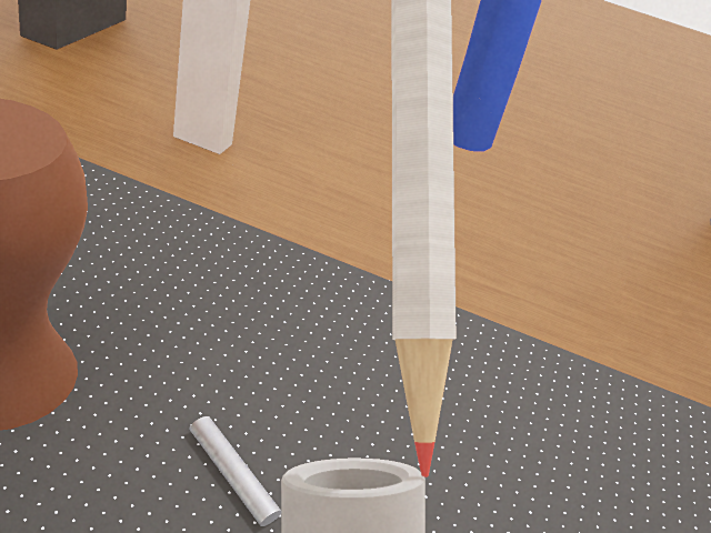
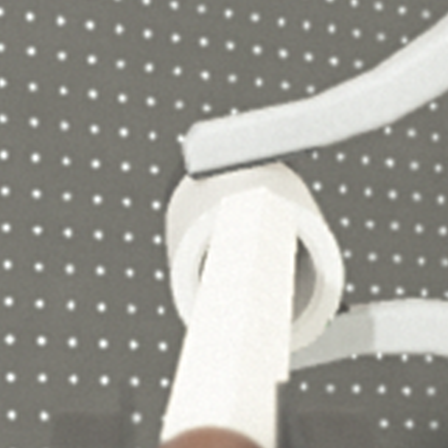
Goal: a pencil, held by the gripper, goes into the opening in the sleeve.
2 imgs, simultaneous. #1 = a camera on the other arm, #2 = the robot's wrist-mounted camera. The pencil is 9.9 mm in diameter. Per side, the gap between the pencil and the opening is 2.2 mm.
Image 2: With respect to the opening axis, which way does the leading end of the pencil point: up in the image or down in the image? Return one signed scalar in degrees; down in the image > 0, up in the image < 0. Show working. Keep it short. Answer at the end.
Leading end at (259, 194)
50 mm back along its center line: (243, 294)
If it were straight, that would be at (295, 288)
The difference has a component of 7.7 px down in the image
At about 10.09 px/mm, that's 7.7 / 10.09 = 0.8 mm
Its tail end leans asin(0.8 / 50) = 1° that way, so its leading end points up in the image
Answer: -1
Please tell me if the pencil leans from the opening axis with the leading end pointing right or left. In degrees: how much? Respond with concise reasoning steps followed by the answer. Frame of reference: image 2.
Leading end at (259, 194)
50 mm back along its center line: (243, 294)
If it were straight, that would be at (295, 288)
The difference has a component of 51.6 px left
At about 10.3 px/mm, that's 51.6 / 10.3 = 5.0 mm
Its tail end leans asin(5.0 / 50) = 6° that way, so its leading end points right
Answer: right, 6°
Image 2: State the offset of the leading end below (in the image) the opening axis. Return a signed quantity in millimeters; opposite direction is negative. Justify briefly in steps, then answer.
Leading end at (259, 194), opening at (257, 279)
Gap along the axis ≈ 0.2 mm
Pushed straight in, it lands at (259, 194)
Its miss has a component of 85.3 px up in the image
Scale that way ≈ 8.08 px/mm
Offset = 85.3 / 8.08 = 10.6 mm
Answer: -10.6
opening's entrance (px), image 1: (353, 474)
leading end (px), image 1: (424, 476)
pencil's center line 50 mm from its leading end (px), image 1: (422, 141)
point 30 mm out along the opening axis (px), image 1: (353, 270)
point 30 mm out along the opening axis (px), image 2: (277, 341)
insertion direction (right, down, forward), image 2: [0.03, -0.16, 0.99]
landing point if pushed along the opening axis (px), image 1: (424, 477)
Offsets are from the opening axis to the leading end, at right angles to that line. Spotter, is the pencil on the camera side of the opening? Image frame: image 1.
Yes
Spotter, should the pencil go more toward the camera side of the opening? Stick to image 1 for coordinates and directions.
No
